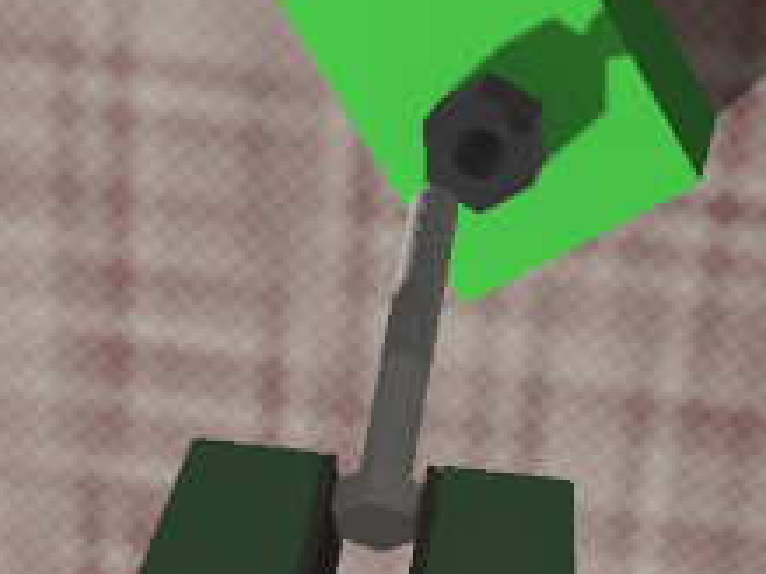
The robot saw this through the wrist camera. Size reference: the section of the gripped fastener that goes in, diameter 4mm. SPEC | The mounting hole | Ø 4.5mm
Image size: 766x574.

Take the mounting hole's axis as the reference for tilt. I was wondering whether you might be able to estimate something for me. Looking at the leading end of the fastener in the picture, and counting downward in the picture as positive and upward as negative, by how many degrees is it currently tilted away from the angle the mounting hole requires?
-28°
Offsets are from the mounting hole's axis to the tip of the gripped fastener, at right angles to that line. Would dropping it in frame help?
No
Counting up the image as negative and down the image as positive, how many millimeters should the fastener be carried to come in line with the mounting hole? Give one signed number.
-2 mm
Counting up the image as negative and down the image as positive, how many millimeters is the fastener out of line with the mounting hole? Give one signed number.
+2 mm
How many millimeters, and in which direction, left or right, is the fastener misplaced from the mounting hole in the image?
2 mm, left
